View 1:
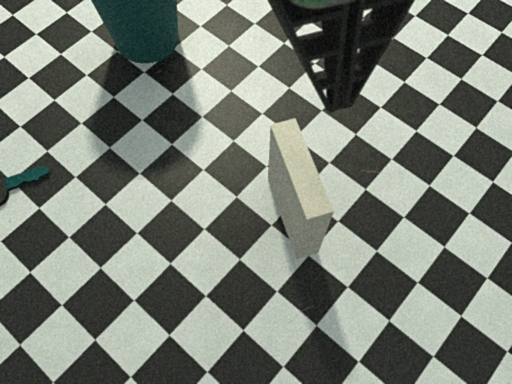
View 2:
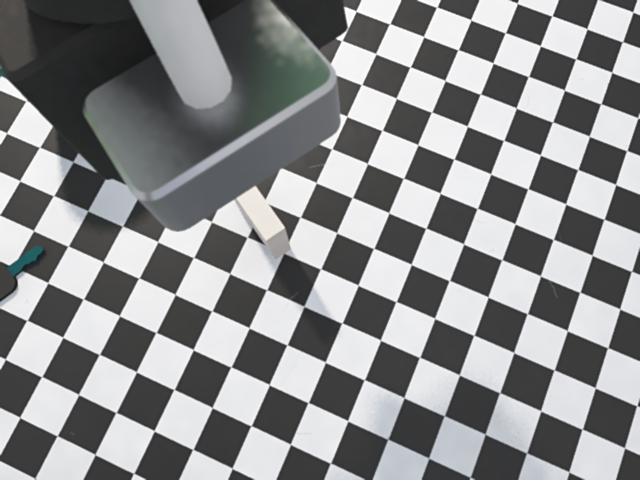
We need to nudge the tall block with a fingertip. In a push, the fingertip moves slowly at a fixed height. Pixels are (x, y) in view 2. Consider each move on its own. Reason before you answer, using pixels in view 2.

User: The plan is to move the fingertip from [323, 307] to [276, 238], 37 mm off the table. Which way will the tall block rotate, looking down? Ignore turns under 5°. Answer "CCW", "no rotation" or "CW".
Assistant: Center of mass: [256, 211]
The line of the push goes through the center of mass.
That leaves almost no lever to turn it.
Answer: no rotation

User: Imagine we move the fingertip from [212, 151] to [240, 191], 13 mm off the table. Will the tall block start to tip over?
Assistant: Center of mass: [256, 211]
The push is 13 mm up, and the edge of the base is 27 mm past the center of mass.
Tipping takes table friction over about 2.1, and most tables have less.
Answer: No
